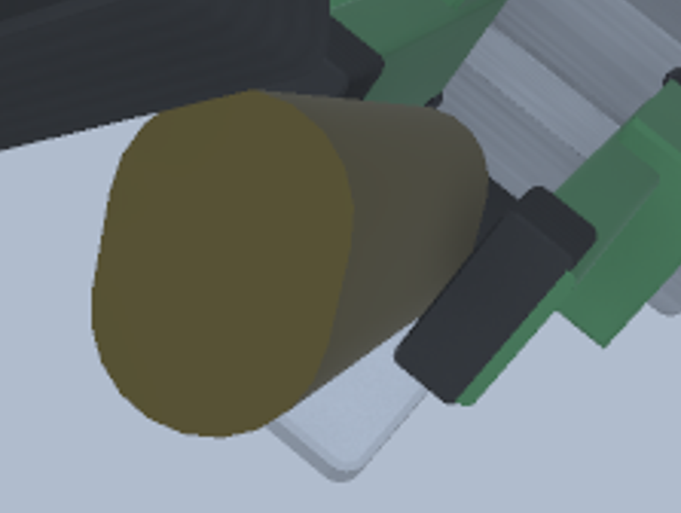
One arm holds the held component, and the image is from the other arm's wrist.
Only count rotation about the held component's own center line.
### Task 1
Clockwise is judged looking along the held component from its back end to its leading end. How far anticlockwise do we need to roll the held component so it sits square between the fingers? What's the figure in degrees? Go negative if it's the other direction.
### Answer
25
